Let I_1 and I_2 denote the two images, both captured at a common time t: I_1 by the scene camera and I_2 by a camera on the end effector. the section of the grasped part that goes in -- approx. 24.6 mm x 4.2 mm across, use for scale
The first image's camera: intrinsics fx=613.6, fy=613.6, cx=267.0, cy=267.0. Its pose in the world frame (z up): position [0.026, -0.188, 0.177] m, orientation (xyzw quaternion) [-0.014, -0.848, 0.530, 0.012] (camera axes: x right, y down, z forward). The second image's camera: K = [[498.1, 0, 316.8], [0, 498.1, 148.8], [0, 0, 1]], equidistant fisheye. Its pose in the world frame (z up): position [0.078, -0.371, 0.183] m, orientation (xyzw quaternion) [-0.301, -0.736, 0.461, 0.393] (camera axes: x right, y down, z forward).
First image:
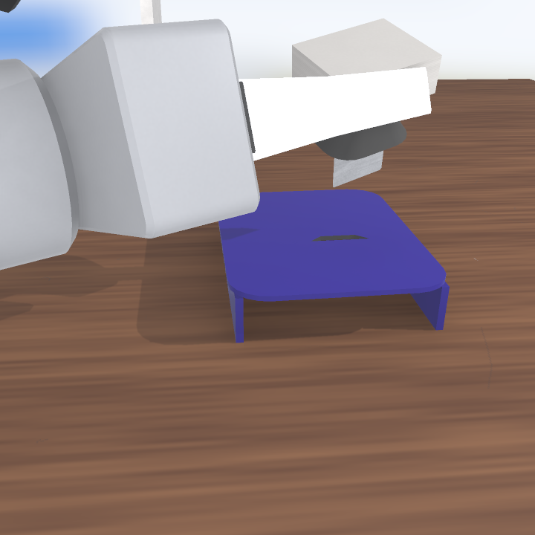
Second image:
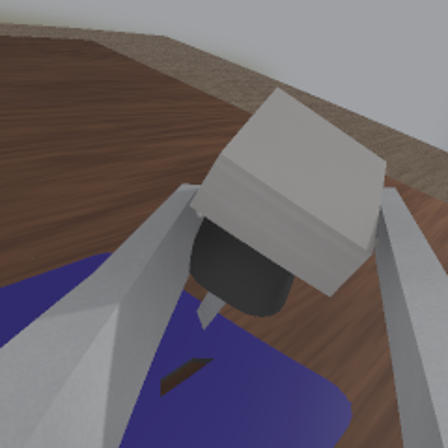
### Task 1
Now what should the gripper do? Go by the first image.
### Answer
Tilt the grasped part's upper end 20° away from the camera, pivoting on its lower end. Roll it 21° clockwise, as seen from its upper end. Shift the grasped part 0.5 cm left. Then push it straight in.
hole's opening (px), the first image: (339, 237)
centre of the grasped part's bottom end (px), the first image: (354, 176)
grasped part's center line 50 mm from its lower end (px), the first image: (363, 67)
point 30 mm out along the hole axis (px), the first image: (343, 172)
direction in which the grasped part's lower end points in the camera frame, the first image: [0.03, 0.69, 0.72]
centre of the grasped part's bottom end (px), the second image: (212, 298)
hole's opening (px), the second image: (183, 372)
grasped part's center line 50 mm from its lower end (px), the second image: (302, 179)
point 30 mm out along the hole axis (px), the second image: (200, 299)
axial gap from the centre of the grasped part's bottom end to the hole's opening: 2.9 cm
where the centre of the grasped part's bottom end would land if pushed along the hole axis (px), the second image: (194, 367)
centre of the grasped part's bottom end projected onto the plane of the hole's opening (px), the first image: (350, 237)
